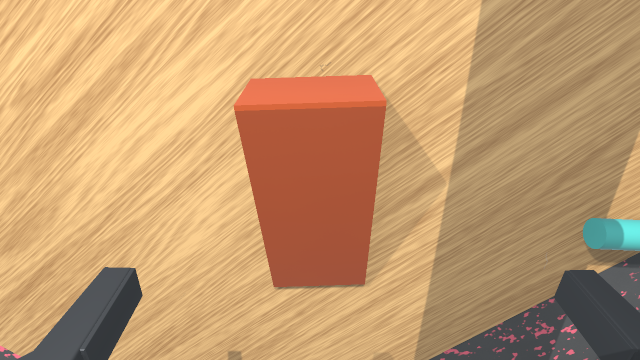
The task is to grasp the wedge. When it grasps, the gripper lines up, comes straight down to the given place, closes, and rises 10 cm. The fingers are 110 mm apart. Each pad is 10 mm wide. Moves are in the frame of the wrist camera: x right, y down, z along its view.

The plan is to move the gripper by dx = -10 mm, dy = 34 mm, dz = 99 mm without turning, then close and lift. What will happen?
The fingers miss it, and close on air.

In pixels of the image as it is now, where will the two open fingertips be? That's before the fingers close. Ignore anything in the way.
[211, 295] and [421, 296]

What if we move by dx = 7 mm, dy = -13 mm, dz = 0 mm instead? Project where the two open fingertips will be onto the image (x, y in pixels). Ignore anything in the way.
[167, 232] and [585, 236]

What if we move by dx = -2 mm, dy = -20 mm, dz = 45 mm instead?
[192, 197] and [480, 199]

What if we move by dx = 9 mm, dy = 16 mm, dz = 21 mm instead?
[198, 313] and [544, 314]

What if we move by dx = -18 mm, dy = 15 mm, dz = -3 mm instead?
[63, 343] and [496, 343]

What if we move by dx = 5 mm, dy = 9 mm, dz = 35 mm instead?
[201, 280] and [510, 282]
